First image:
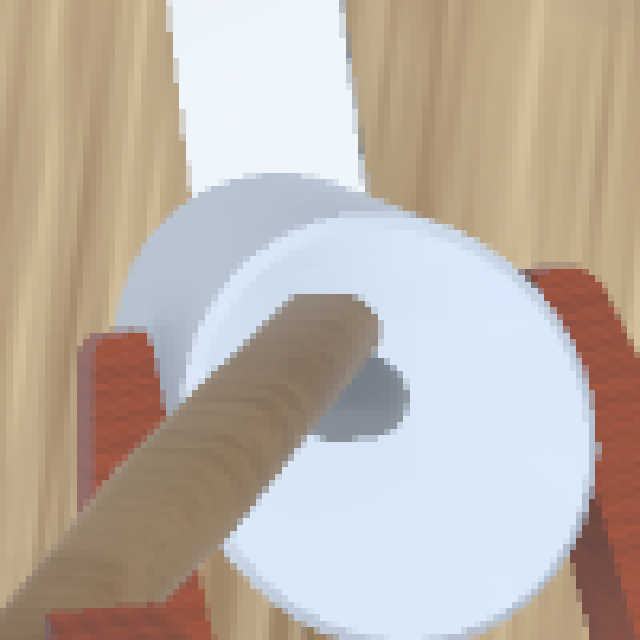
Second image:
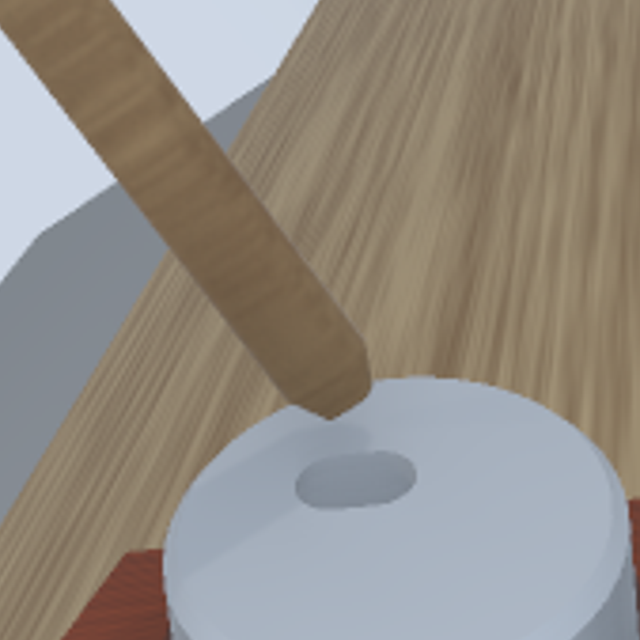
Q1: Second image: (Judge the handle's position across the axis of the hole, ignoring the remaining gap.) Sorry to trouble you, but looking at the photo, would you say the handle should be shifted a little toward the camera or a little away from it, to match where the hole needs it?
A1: toward
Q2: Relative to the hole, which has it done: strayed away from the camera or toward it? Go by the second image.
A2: away
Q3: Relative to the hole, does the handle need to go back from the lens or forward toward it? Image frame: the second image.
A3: Forward toward the lens, 8 mm.
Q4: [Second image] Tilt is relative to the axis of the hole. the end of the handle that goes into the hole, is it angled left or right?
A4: right
